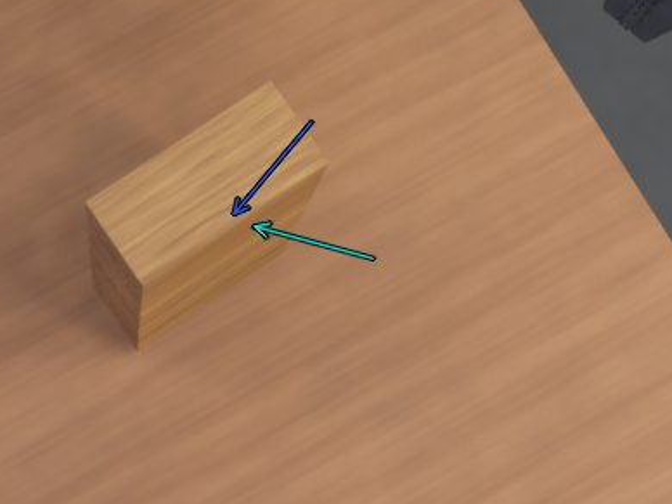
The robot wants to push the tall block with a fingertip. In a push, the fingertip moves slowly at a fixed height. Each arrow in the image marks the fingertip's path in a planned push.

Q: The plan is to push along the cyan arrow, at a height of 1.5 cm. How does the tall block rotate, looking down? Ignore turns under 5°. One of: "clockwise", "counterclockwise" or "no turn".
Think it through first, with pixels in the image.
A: The push goes from (373, 258) to (254, 226).
In the image, it goes mostly left.
The center of mass is at (196, 232). Projected to the push's height, it's at (189, 262).
The push's line passes above the center of mass.
Pushing left, above the center of mass, turns it counterclockwise.
Answer: counterclockwise
